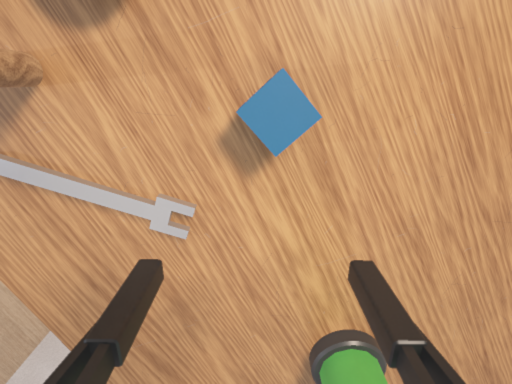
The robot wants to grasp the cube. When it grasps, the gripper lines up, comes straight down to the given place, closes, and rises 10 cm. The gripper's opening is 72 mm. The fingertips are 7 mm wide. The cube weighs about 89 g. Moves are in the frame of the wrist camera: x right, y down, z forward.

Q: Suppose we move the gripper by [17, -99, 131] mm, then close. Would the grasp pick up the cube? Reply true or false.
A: true

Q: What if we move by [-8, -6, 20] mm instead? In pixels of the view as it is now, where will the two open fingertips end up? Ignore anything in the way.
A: [158, 244] and [316, 245]

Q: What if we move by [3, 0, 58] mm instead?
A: [199, 242] and [321, 243]
